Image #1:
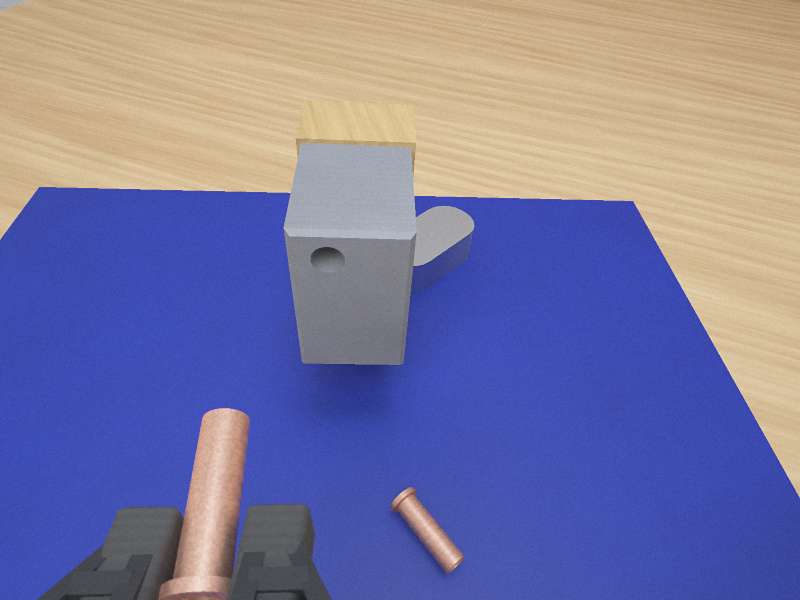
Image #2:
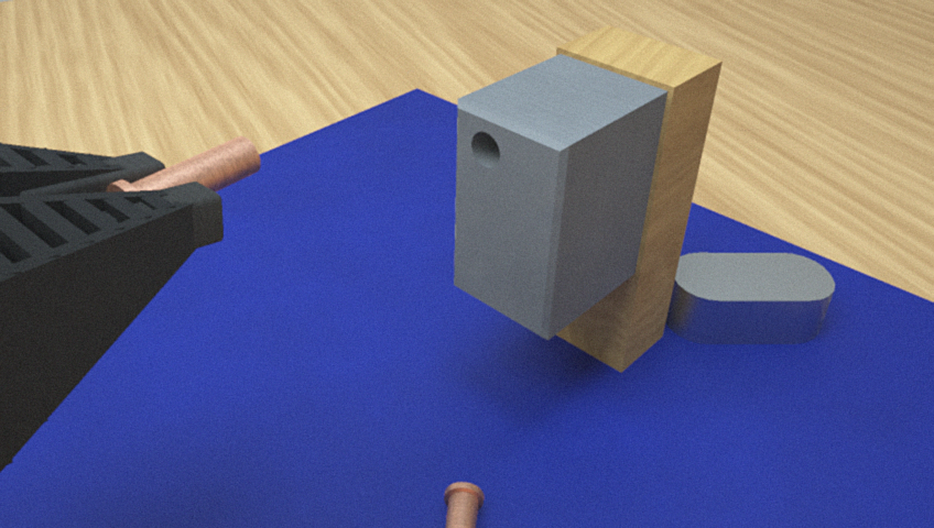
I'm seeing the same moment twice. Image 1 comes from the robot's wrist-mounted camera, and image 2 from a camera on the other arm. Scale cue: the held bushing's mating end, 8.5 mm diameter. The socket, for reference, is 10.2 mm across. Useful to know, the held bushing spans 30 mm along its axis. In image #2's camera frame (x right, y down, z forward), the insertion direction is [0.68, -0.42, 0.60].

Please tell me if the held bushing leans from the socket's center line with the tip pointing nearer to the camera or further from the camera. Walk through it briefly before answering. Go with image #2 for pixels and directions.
Tip at (247, 154)
10 mm back along its center line: (209, 172)
If it were straight, that would be at (207, 170)
The difference has a component of 1.2 px nearer to the camera
At about 2.05 px/mm, that's 1.2 / 2.05 = 0.6 mm
Its tail end leans asin(0.6 / 10) = 3° that way, so its tip points further from the camera
Answer: Further
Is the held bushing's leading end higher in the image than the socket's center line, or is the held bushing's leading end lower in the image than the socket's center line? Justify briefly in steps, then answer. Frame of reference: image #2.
Tip at (247, 154), socket at (485, 149)
Gap along the axis ≈ 63.5 mm
Pushed straight in, it lands at (450, 72)
Its miss has a component of 84.9 px toward the top of the picture
Scale that way ≈ 3.83 px/mm
Offset = 84.9 / 3.83 = 22.2 mm
Answer: Higher
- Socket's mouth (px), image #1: (327, 260)
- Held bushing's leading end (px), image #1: (226, 420)
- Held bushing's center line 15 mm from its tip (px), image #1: (214, 501)
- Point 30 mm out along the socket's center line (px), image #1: (319, 340)
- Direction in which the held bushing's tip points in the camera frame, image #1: [-0.09, -0.73, 0.68]
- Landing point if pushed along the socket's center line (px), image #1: (275, 209)
